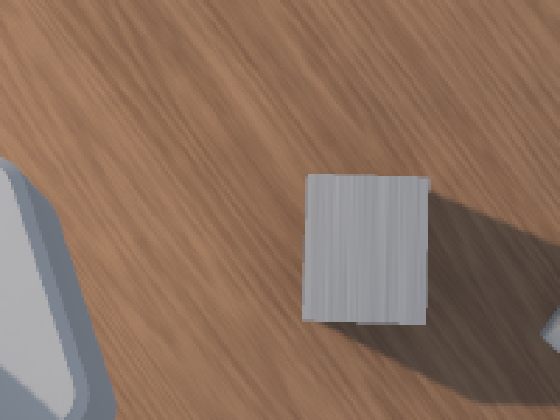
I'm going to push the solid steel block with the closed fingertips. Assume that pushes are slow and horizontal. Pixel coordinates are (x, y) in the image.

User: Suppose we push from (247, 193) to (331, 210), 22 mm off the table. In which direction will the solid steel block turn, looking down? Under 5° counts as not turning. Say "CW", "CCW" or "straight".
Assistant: CW
